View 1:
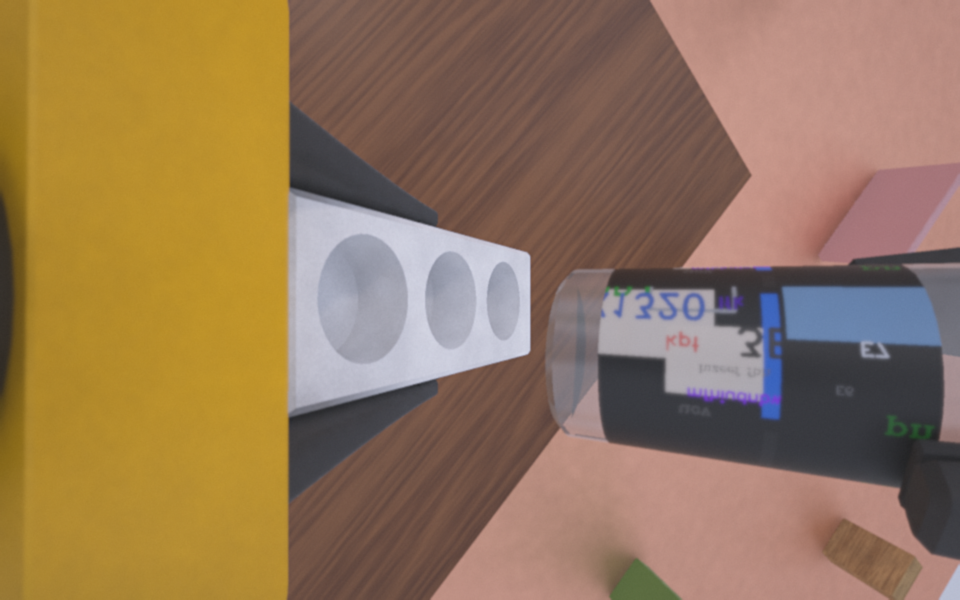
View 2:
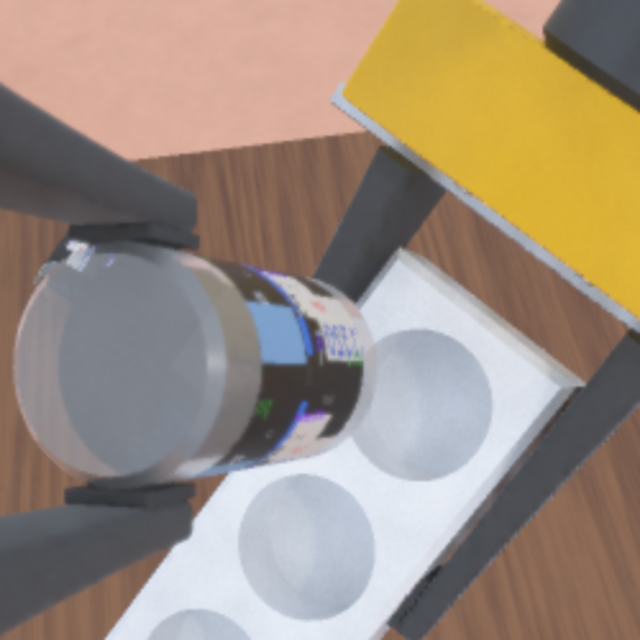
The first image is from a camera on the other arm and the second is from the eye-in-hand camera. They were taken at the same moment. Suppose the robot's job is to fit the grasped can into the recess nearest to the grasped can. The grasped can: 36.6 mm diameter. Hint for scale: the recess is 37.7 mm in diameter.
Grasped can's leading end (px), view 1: x=568, y=351
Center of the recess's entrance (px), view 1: x=368, y=299
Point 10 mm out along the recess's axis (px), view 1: x=395, y=298
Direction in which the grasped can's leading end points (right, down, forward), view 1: [-0.89, -0.01, 0.45]
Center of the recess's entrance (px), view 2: x=416, y=405
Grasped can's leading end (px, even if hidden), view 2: x=295, y=368
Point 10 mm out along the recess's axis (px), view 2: x=405, y=406
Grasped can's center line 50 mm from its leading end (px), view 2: x=172, y=365
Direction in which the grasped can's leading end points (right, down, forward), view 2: [0.40, 0.01, 0.91]
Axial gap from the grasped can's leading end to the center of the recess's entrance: 60 mm
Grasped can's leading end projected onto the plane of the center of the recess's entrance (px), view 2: x=382, y=370
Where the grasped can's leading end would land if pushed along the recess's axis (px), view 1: x=365, y=341
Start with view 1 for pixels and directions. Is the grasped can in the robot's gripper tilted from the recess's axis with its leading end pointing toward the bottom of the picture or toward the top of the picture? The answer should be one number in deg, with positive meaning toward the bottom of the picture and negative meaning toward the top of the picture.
-1
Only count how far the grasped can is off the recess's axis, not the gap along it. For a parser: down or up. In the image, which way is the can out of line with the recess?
down
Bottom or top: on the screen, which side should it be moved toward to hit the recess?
top
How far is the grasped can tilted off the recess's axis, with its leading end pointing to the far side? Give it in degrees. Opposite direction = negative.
-1
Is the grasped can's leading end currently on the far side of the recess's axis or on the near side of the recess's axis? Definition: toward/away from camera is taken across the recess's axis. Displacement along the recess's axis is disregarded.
Near side
